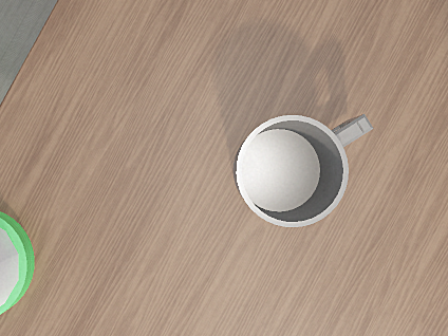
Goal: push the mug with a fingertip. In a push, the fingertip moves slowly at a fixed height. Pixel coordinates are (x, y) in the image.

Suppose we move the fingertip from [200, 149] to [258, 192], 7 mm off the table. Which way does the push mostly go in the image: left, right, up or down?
right

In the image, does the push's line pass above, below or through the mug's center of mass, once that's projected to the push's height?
Below it

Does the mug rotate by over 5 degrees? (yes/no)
yes
